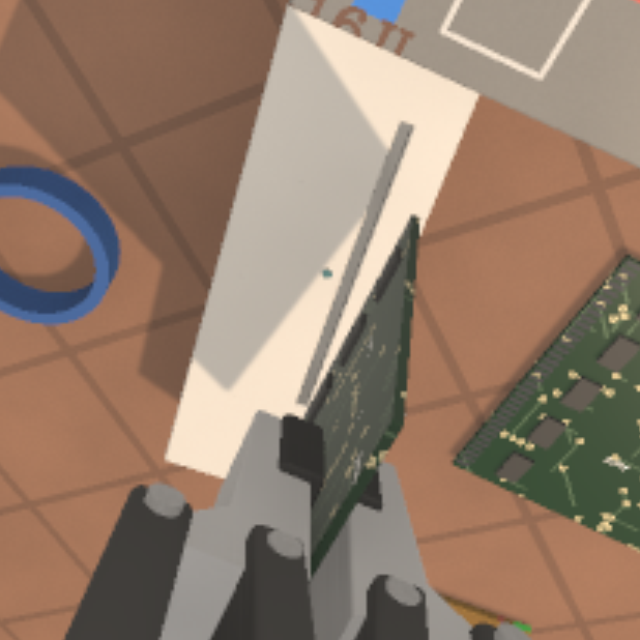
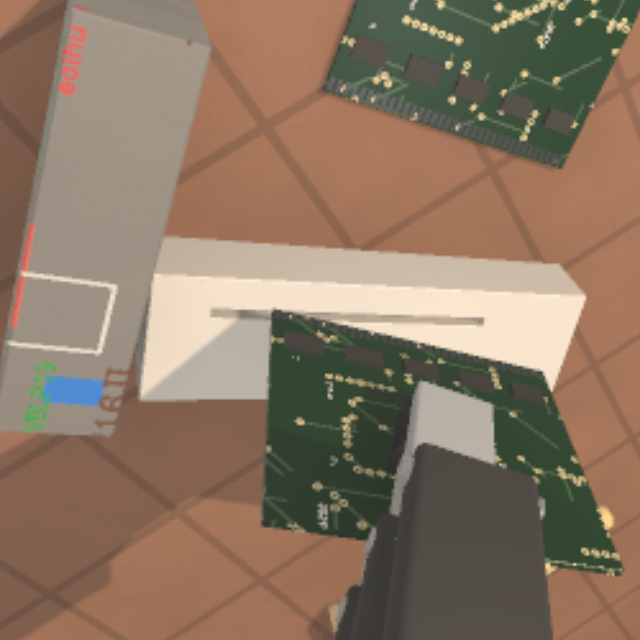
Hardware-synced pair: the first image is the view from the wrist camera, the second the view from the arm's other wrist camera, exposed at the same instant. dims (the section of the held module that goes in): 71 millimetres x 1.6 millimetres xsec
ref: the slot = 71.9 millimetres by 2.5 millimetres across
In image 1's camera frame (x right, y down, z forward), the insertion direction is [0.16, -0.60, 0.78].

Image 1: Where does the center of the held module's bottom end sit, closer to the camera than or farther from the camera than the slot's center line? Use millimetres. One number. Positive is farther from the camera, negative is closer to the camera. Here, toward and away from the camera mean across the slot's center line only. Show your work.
Image 1: leading end at (333, 369), slot at (348, 280)
Image 2: leading end at (415, 343), slot at (357, 318)
Let g be the gap along the axis, d the offset away from image 1's camera, and s the offset to the right in image 1
s ≈ 1.0 mm
In image 1 it looks 17.4 mm out along the axis: 0.59 g + 0.81 d = 17.4
In image 2 it looks 10.4 mm across the axis (right is positive): 0.91 d + 0.41 s = 10.4
Solving: g = 14.4 mm, d = 11.0 mm
So: 11.0
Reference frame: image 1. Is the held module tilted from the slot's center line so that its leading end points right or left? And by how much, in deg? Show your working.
Leading end at (333, 369)
10 mm back along its center line: (327, 396)
If it were straight, that would be at (325, 403)
The difference has a component of 0.4 px right
At about 5.41 px/mm, that's 0.4 / 5.41 = 0.1 mm
Its rear end leans asin(0.1 / 10) = 1° that way, so its leading end points left
So: 1 degree left
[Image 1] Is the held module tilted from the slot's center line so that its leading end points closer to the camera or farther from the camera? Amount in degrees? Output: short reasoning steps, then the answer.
If it were straight, the held module would be seen about 41° from end-on
It's seen about 31° from end-on
Its rear end leans 41 - 31 = 10° closer to the camera, so its leading end points farther from the camera
So: 10 degrees farther
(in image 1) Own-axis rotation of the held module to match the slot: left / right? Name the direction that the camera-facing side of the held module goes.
Left
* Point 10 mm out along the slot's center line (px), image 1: (341, 310)
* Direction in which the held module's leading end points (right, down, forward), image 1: [0.12, -0.46, 0.88]
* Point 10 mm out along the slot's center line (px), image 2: (366, 340)
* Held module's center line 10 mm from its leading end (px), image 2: (419, 367)
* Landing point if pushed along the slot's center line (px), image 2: (399, 312)
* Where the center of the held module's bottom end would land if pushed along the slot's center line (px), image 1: (343, 323)
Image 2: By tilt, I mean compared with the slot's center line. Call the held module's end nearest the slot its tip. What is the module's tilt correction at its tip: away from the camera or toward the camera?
The tip needs 5° toward the camera.
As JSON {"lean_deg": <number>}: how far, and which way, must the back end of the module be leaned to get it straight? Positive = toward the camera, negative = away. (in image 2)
{"lean_deg": -5}
